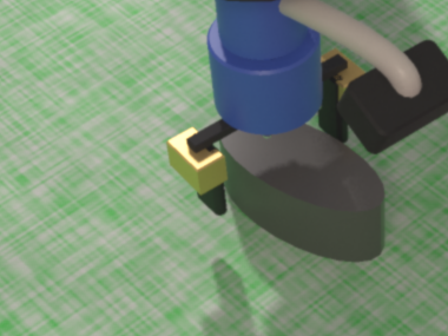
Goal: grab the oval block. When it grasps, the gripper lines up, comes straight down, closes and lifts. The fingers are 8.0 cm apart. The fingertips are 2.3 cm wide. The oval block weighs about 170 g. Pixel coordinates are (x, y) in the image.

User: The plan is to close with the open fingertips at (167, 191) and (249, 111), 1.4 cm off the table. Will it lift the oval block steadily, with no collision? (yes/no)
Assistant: no
